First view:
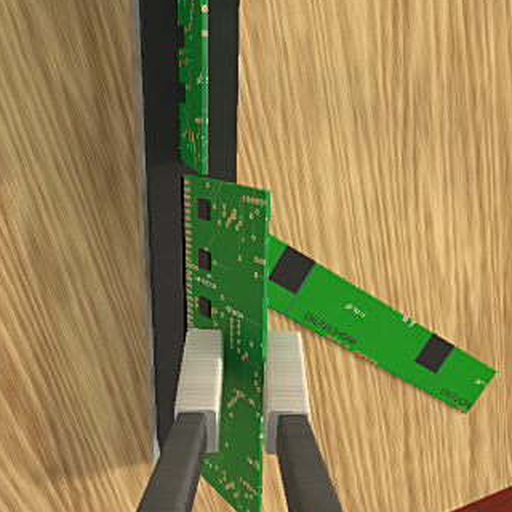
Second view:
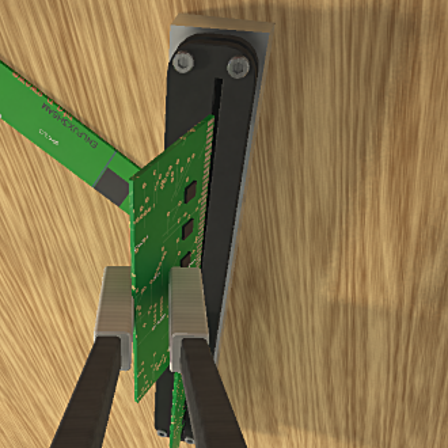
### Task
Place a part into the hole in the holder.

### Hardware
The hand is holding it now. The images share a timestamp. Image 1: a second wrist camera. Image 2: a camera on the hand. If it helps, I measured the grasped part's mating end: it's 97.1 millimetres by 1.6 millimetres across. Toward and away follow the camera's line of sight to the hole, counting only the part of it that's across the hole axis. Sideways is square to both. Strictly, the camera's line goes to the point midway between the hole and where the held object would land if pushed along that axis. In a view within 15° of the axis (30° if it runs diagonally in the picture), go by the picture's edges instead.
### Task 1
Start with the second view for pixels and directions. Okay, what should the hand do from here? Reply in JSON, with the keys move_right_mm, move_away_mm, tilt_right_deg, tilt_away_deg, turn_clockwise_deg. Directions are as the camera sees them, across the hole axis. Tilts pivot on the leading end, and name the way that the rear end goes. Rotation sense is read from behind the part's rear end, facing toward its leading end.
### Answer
{"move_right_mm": -2.2, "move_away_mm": -3.0, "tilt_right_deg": 18, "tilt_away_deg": -4, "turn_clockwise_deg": 0}
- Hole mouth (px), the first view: [186, 325]
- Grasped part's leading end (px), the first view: [189, 333]
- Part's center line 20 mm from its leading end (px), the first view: [221, 354]
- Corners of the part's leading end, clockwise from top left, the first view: [183, 183], [188, 183], [194, 458], [190, 459]
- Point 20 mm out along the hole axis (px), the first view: [196, 347]
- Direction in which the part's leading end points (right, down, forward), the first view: [-0.49, -0.35, 0.80]
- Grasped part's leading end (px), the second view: [200, 244]
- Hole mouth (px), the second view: [205, 210]
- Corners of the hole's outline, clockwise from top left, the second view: [214, 84], [222, 85], [198, 300], [193, 299]
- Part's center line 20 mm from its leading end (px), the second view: [170, 275]
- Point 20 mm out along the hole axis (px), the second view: [194, 242]
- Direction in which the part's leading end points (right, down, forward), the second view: [0.58, -0.59, 0.56]
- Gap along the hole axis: 16.4 mm
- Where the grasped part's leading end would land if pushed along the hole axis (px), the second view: [208, 218]
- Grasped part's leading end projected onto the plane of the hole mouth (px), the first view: [182, 317]
